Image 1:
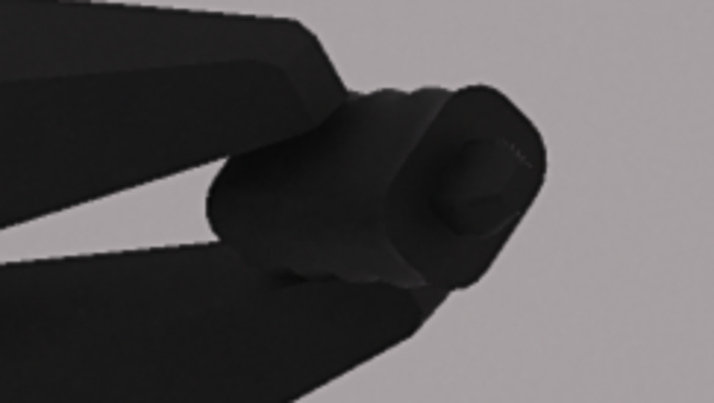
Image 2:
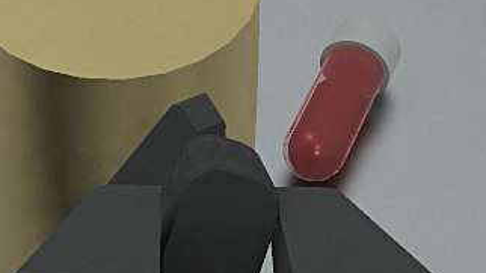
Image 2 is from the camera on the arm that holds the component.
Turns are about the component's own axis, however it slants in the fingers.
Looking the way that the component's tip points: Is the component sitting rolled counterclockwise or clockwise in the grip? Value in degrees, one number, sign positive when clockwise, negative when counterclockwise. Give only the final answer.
17

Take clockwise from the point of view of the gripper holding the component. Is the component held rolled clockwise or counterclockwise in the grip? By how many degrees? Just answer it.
clockwise, 17°
